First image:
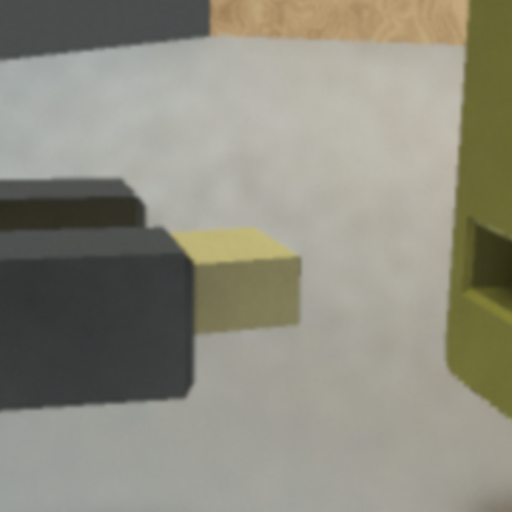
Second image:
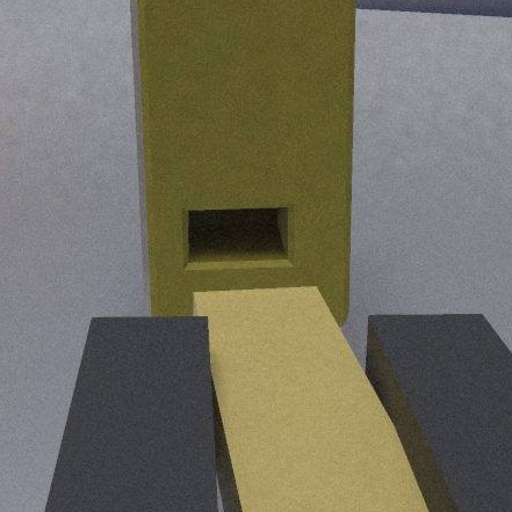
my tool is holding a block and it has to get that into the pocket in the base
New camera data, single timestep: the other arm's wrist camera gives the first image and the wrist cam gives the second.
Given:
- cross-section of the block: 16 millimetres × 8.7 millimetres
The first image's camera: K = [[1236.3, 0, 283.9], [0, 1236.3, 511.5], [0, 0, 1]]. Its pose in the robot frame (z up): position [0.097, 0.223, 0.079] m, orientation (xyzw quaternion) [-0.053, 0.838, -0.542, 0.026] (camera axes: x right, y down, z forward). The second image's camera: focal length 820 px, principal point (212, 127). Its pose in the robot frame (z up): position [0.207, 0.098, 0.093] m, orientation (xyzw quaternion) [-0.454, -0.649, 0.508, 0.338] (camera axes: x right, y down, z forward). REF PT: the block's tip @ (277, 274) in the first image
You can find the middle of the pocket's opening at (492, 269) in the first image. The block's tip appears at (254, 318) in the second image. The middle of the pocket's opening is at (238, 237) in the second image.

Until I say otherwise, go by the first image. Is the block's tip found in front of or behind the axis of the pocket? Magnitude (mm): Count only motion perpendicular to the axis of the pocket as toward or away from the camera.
0.5 mm in front

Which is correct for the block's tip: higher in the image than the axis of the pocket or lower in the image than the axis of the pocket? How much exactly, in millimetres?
1.0 mm higher

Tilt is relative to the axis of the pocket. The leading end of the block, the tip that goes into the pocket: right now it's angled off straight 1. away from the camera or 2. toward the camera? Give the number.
1

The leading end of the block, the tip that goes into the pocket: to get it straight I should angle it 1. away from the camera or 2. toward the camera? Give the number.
2

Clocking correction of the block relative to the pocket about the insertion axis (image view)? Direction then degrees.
CCW 2 deg

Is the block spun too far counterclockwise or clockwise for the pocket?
Clockwise

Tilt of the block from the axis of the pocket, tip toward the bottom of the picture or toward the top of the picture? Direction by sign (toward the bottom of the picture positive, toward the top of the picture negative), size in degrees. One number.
-1
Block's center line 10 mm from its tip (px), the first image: (203, 280)
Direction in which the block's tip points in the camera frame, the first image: [0.93, -0.14, 0.34]
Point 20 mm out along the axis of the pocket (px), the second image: (246, 291)
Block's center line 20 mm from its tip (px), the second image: (286, 407)
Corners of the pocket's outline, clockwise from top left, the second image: (187, 212), (288, 209), (288, 261), (189, 265)
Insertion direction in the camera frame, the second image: [-0.03, -0.25, 0.97]
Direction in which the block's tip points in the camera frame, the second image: [-0.12, -0.25, 0.96]
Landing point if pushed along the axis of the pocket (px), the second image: (239, 231)
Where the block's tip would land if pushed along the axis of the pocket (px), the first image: (493, 262)
